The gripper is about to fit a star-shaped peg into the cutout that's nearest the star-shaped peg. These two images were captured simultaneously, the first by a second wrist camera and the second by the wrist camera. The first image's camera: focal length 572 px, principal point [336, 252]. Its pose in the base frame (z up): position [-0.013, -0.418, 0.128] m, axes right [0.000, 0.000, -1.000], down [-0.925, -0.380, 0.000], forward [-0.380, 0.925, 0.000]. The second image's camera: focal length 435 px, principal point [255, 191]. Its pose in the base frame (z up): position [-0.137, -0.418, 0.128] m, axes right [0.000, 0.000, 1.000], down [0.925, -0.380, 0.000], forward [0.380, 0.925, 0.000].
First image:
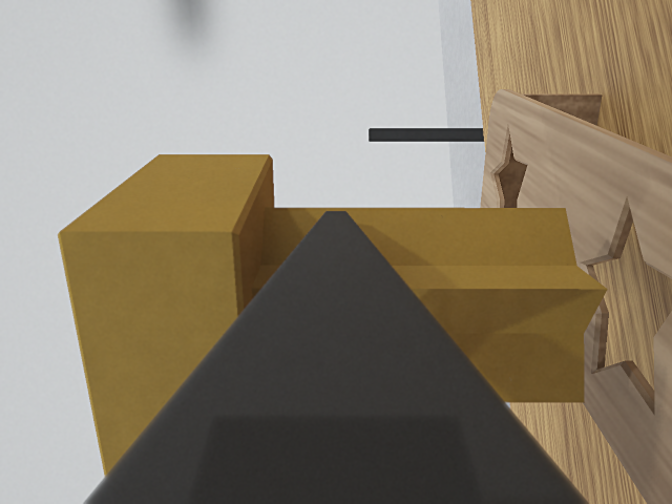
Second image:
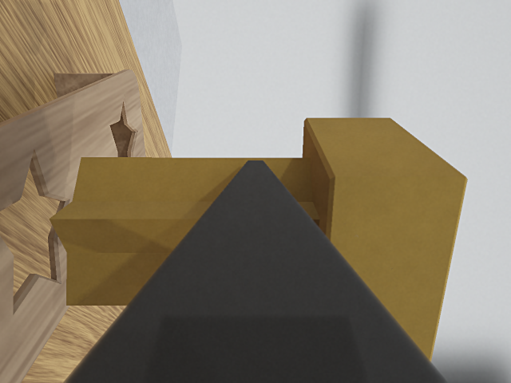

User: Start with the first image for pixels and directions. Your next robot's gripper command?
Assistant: It's lined up and straight, so slide it straight in.
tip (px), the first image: [562, 306]
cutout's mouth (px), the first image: [622, 306]
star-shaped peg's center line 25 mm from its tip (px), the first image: [455, 305]
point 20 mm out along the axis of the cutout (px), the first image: [536, 306]
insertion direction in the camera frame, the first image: [1.00, 0.00, 0.00]
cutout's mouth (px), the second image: [37, 232]
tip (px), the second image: [83, 231]
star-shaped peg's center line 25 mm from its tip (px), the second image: [164, 232]
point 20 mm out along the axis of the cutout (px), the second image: [102, 232]
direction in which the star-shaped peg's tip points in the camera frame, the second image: [-1.00, 0.00, 0.00]
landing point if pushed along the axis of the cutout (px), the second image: [37, 231]
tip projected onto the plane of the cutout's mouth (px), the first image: [622, 306]
